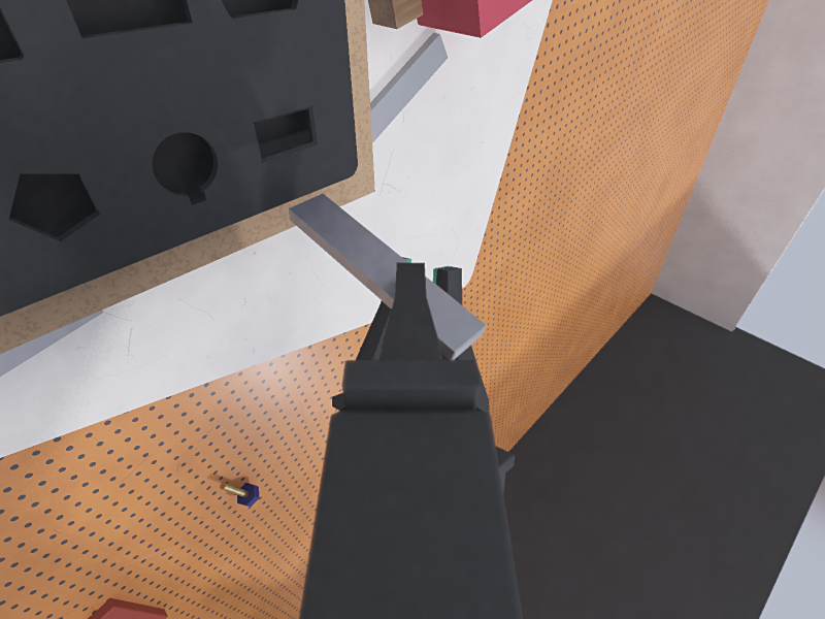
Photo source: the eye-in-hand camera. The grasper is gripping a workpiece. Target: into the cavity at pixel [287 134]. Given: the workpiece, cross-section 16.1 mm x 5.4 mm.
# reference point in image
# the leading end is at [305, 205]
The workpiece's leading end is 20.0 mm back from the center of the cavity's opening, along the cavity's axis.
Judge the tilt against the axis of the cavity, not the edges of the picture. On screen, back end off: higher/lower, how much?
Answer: Lower, 7.0°
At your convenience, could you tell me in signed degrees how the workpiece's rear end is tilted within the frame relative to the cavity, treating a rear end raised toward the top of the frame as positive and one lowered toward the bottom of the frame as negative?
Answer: -7.0°
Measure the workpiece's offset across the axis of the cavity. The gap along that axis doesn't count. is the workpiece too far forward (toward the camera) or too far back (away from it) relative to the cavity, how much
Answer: too far back, 7.7 mm
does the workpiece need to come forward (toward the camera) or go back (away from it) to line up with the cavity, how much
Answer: forward, 7.7 mm
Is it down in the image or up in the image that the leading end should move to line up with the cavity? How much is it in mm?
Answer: 20.4 mm up
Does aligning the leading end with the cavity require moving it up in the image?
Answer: Yes
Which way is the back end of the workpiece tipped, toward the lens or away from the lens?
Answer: Away from the lens
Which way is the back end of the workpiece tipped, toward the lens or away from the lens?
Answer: Away from the lens
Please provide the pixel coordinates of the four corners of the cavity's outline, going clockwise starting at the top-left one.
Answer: [255, 124], [310, 109], [314, 142], [263, 159]
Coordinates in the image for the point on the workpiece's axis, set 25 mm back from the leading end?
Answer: [348, 241]
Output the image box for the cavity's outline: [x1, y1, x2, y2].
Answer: [255, 109, 314, 159]
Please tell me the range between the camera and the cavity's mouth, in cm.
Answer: 19.7 cm
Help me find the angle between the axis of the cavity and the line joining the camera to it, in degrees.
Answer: 34.6
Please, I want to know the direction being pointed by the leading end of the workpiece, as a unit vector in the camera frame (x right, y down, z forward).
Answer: [-0.71, -0.60, 0.37]
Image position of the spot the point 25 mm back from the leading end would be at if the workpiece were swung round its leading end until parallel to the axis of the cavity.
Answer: [345, 231]
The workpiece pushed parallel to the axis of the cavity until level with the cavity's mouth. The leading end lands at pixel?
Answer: [278, 188]
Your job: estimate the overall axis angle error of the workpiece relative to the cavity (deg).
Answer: 12.2
